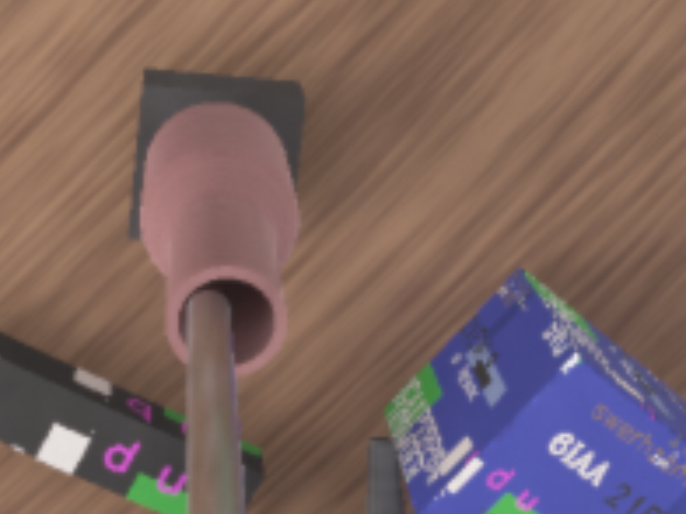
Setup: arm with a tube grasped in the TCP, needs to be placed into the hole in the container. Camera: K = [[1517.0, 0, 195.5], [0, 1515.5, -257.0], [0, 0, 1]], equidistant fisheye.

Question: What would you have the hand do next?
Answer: It's lined up and straight, so slide it straight in.

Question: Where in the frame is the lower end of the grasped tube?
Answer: [208, 310]

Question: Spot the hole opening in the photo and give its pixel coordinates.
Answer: [226, 322]

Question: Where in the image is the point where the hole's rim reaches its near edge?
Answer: [224, 278]

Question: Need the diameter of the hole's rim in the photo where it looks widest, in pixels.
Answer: 98 px

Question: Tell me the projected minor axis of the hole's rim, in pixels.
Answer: 88 px

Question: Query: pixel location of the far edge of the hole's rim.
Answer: [228, 366]

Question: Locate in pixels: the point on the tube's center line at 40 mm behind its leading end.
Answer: [213, 452]

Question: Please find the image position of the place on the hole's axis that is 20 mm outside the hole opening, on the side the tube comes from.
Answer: [231, 387]

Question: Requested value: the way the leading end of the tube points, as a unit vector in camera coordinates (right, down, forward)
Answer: [-0.01, 0.01, 1.00]

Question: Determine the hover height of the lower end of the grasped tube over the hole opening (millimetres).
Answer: 0.2 mm

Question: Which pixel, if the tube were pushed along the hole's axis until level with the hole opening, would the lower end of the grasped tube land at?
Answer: [208, 309]

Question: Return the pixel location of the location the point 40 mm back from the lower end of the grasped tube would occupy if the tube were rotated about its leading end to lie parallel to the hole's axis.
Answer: [213, 452]
